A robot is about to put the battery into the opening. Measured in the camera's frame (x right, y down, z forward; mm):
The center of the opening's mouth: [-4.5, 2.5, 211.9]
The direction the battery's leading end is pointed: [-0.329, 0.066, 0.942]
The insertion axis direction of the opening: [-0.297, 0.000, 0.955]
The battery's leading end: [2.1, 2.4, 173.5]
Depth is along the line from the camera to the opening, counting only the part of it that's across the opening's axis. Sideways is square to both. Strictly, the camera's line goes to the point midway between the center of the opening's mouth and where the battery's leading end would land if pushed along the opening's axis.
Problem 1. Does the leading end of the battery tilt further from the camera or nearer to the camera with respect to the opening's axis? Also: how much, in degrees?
Nearer, 2°
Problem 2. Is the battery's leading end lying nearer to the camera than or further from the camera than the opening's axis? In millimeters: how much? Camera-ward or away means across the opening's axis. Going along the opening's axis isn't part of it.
Nearer, 5.1 mm
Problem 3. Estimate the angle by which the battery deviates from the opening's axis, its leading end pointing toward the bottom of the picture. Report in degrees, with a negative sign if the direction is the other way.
+4
